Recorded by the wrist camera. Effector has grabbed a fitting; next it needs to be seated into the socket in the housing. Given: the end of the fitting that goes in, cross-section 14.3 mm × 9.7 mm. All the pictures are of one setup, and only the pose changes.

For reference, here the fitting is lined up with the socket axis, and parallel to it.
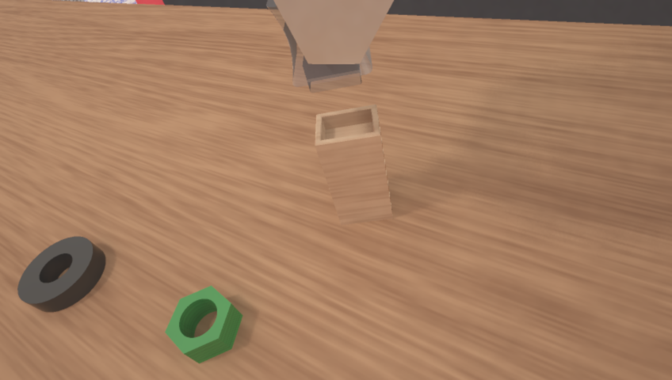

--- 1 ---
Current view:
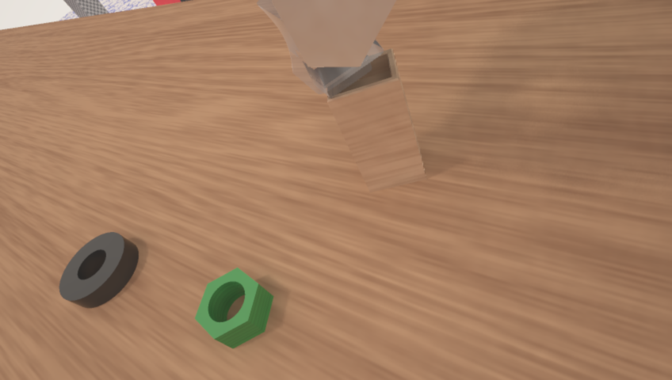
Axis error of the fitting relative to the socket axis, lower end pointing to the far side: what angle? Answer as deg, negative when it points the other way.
0.0
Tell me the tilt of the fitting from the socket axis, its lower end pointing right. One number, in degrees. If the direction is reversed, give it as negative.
0.0
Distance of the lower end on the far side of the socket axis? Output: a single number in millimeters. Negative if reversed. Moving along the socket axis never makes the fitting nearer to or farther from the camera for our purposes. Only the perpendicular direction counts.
1
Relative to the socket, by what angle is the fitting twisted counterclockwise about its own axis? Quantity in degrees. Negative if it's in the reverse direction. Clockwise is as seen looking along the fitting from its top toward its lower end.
29.7
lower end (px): (343, 78)
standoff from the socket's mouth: 0 mm

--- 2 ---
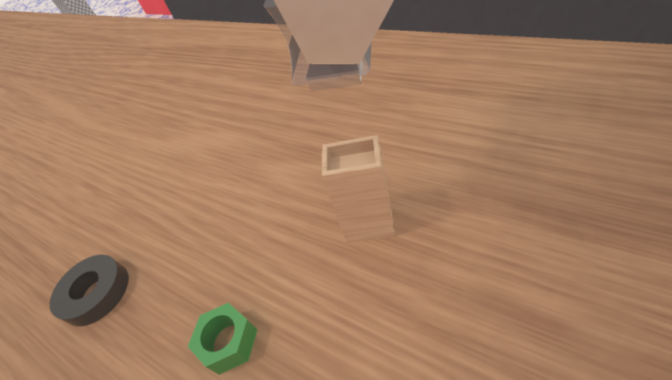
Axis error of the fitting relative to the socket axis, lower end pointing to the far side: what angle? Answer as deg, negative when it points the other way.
0.0
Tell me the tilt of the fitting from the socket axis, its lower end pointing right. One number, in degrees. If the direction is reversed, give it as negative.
0.0
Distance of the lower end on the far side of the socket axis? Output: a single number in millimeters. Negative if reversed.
0
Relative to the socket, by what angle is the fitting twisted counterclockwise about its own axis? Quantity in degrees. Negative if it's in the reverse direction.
-5.5
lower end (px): (337, 78)
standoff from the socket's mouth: 29 mm
